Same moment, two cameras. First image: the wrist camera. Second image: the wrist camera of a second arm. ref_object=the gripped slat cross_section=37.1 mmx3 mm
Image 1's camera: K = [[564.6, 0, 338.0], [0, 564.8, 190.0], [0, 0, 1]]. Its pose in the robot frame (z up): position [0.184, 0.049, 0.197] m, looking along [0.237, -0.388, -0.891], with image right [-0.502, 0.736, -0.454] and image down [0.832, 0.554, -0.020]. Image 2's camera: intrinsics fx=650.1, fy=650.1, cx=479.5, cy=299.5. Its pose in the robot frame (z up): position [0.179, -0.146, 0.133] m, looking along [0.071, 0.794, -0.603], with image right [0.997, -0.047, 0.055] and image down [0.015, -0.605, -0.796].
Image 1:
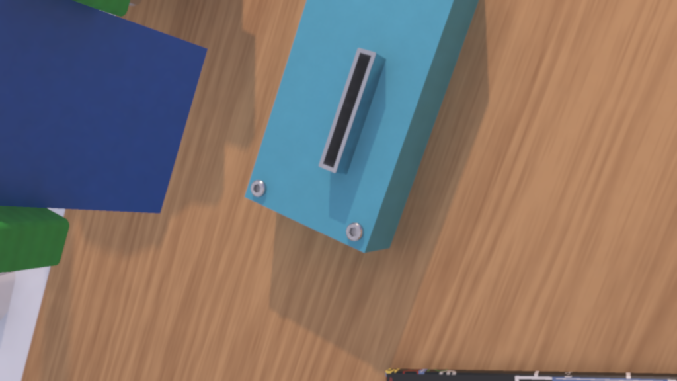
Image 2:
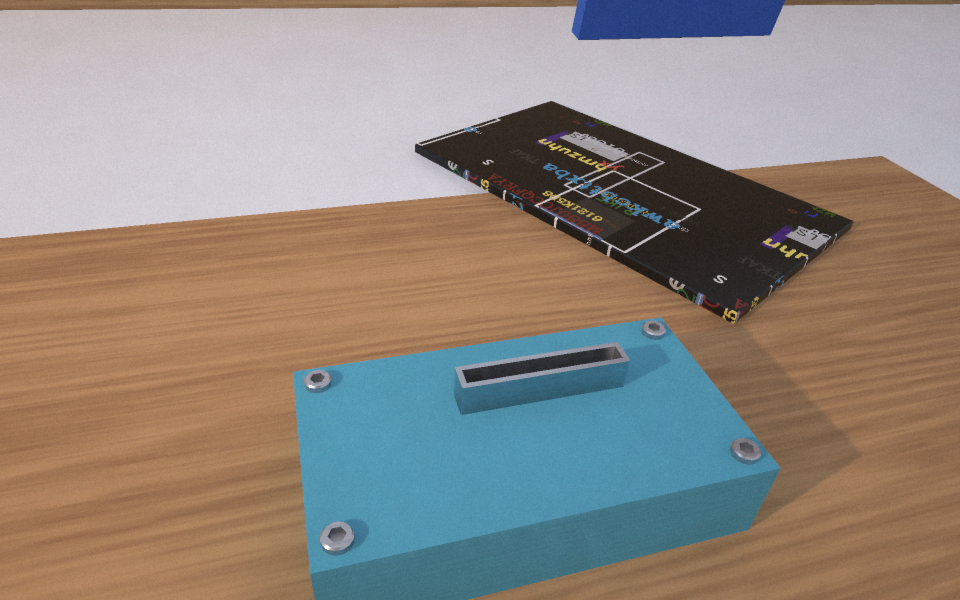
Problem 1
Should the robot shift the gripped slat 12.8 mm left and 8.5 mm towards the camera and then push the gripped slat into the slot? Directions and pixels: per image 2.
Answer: Not yet. Tilt the gripped slat's tail end 5° left and 8° away from the camera, pivoting on its leading end. Then make that move, and push it straight in.
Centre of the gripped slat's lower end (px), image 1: (179, 131)
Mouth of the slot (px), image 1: (346, 110)
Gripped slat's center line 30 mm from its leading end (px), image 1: (39, 103)
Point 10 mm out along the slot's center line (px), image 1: (332, 106)
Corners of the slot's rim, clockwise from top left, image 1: (360, 52), (371, 55), (333, 168), (322, 163)
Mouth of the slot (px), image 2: (544, 363)
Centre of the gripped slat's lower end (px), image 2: (674, 34)
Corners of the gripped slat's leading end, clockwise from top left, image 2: (571, 32), (760, 28), (770, 36), (577, 40)
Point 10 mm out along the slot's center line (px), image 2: (549, 330)
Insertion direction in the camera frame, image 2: [-0.05, 0.80, 0.60]
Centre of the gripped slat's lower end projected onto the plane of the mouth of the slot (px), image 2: (602, 351)
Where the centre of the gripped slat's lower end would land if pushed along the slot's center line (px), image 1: (334, 156)
